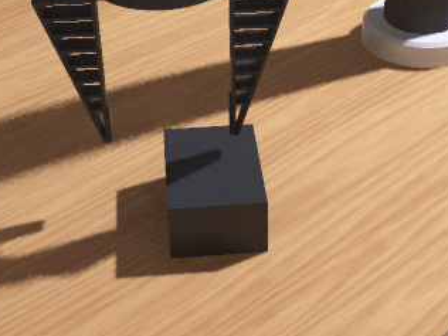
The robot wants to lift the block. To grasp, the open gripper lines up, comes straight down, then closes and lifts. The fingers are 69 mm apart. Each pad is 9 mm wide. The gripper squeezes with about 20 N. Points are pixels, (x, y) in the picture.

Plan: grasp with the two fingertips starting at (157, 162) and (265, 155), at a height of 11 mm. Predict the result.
It's held firmly, and lifts cleanly.
